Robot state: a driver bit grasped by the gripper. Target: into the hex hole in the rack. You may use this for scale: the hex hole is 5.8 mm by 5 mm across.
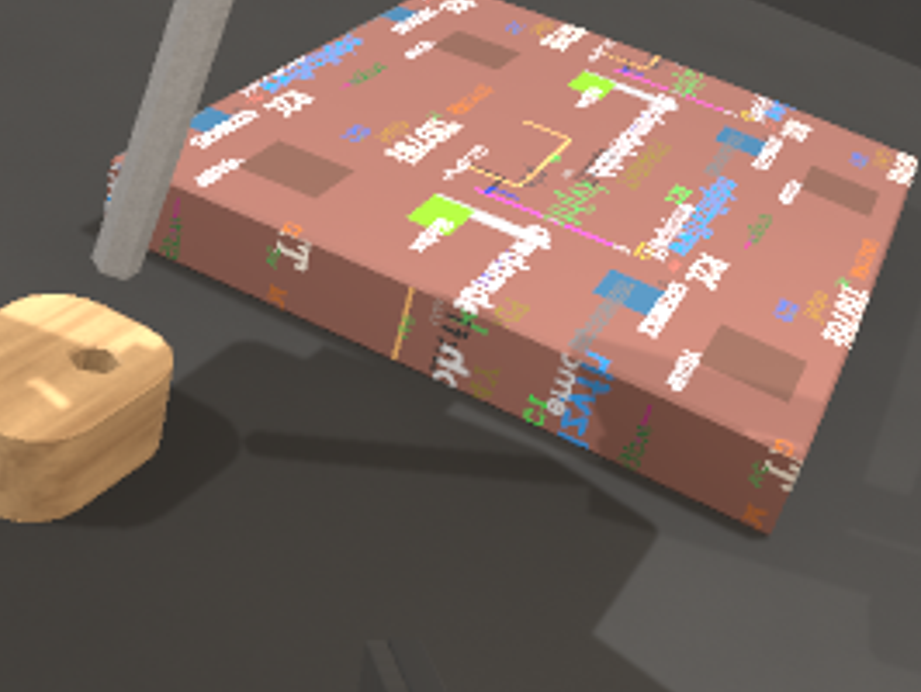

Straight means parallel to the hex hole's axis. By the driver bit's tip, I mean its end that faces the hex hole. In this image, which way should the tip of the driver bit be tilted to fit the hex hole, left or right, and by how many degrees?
Right, 9.6 degrees
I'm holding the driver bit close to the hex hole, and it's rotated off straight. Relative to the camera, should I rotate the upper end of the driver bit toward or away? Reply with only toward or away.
away
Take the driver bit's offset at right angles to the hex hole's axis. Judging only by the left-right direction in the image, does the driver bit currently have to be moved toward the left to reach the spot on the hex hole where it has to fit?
Yes
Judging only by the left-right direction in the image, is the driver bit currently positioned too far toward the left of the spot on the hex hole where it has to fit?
No
